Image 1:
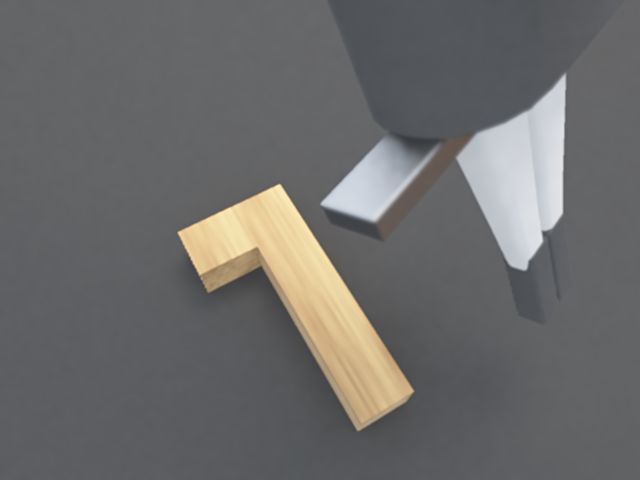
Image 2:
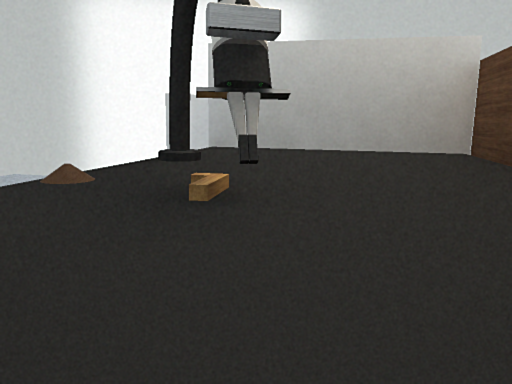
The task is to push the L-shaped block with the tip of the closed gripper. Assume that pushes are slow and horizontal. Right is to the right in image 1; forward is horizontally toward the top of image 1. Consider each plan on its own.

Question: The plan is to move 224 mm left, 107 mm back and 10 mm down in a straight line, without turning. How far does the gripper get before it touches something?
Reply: All the way

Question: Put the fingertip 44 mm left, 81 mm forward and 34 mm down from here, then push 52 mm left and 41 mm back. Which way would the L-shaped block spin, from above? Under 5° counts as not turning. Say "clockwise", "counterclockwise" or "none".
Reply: counterclockwise

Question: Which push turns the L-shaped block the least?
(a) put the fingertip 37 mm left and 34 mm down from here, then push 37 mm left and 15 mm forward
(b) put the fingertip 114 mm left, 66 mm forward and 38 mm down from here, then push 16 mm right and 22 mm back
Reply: (b)

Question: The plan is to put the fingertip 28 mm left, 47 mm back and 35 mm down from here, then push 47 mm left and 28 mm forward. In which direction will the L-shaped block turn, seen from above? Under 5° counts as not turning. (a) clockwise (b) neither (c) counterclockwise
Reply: a

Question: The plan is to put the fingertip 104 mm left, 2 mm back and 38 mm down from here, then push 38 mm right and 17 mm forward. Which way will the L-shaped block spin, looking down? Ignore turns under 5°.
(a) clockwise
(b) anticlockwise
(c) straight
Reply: b

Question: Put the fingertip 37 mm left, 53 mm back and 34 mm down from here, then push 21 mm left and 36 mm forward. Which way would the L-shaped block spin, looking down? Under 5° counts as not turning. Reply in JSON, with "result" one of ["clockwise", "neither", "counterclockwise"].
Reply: {"result": "neither"}

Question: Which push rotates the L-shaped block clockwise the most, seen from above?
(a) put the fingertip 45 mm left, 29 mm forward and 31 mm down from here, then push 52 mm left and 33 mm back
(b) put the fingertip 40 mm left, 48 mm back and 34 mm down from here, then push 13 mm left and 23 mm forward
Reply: (a)
